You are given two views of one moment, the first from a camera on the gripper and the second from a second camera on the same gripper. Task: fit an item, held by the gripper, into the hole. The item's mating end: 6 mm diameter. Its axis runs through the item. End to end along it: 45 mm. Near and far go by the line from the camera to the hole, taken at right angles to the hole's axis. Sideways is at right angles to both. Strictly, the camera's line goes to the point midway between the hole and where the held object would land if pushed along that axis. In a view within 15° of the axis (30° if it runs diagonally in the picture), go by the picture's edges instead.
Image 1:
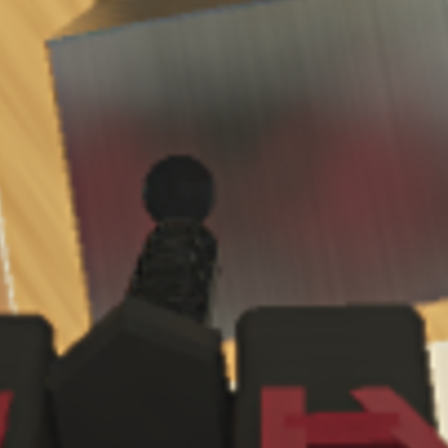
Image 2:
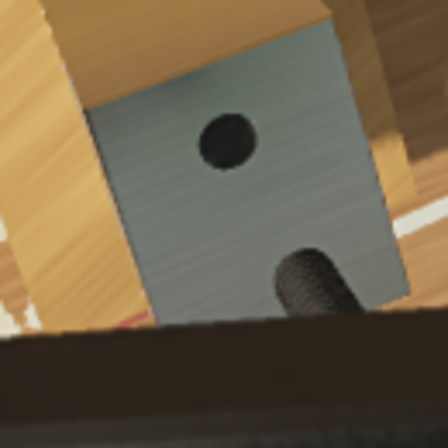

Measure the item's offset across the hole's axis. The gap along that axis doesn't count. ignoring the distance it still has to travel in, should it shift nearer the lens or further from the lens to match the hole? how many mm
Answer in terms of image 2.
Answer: nearer the lens, 2 mm
